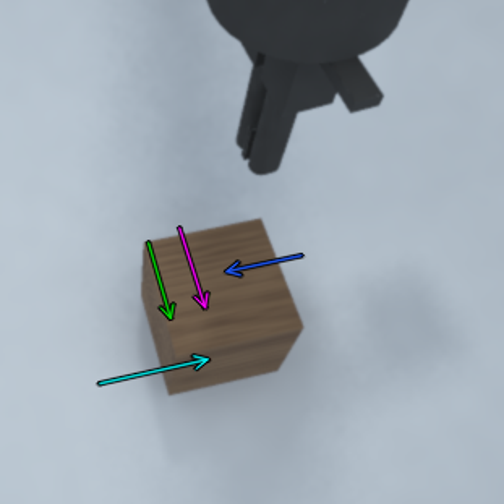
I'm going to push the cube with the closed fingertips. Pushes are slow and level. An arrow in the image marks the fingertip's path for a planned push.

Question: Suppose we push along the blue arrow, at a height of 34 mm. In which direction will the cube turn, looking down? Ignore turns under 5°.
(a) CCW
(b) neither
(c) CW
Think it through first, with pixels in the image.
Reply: The push goes from [301, 255] to [226, 271].
In the image, it goes mostly left.
The center of mass is at [213, 309]. Projected to the push's height, it's at [215, 302].
The push's line passes above the center of mass.
Pushing left, above the center of mass, turns it counterclockwise.
Answer: a
